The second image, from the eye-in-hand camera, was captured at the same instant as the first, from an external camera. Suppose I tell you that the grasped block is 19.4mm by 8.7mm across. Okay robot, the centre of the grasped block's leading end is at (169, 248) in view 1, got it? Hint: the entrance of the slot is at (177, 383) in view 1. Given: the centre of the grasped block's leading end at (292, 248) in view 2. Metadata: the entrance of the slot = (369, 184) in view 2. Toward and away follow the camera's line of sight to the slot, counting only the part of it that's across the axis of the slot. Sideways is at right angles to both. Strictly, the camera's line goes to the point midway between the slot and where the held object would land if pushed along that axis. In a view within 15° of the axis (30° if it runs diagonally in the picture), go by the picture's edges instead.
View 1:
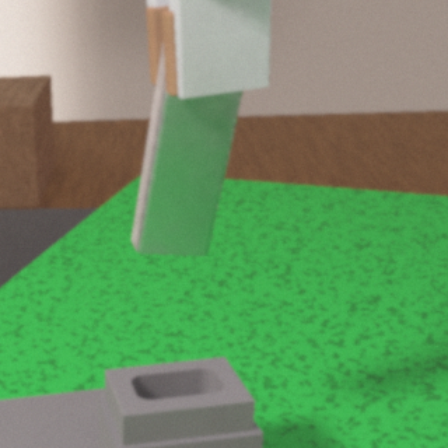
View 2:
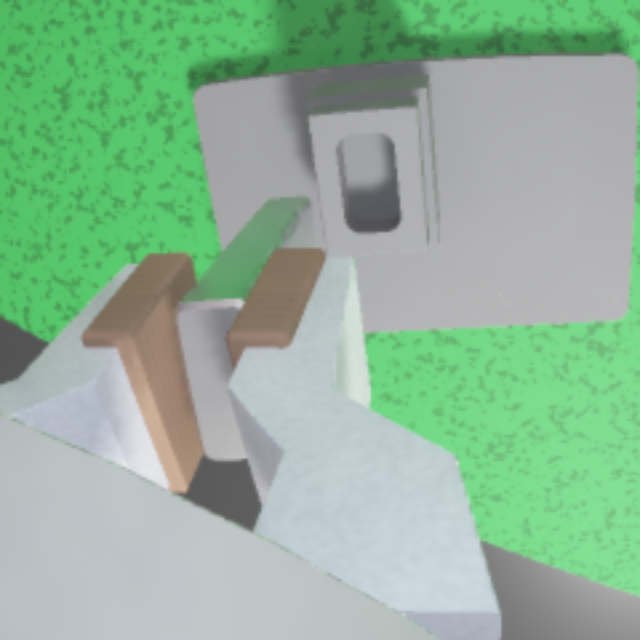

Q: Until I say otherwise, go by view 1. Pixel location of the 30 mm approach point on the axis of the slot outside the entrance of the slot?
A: (179, 281)
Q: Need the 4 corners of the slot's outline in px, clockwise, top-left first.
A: (128, 376), (212, 367), (227, 391), (139, 401)
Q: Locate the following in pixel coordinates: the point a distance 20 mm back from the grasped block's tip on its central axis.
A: (182, 176)
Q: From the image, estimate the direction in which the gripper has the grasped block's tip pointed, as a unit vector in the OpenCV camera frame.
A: [-0.09, 0.86, 0.50]
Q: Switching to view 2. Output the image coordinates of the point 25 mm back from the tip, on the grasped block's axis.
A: (269, 293)
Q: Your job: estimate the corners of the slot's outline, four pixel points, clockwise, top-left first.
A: (334, 136), (393, 131), (402, 231), (346, 234)
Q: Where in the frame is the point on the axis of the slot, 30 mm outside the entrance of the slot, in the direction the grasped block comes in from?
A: (350, 234)
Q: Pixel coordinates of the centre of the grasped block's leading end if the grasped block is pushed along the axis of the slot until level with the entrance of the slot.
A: (325, 187)
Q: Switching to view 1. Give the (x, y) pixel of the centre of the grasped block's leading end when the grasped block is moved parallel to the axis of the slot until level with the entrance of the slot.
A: (167, 365)
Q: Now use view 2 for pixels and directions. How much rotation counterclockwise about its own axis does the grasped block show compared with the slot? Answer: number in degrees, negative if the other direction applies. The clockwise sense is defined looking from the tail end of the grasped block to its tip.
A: -1
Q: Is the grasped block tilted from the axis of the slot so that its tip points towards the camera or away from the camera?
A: away
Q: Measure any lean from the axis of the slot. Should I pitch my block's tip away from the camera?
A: No.
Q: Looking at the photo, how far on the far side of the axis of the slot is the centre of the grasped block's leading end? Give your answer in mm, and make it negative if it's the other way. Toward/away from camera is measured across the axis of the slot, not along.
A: 5.0
